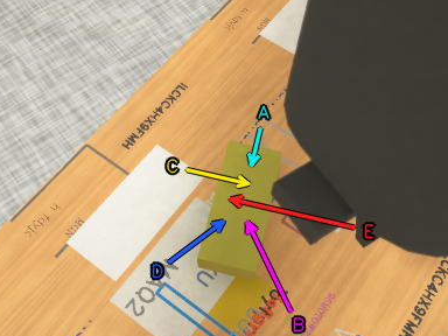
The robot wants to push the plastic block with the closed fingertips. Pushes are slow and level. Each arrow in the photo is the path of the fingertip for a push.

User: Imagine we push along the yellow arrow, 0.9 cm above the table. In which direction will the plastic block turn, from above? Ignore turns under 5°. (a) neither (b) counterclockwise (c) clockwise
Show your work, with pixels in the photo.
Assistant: The push goes from (187, 170) to (248, 183).
In the photo, it goes mostly right.
The center of mass is at (240, 208).
The push's line passes above the center of mass.
Pushing right, above the center of mass, turns it clockwise.
Answer: c
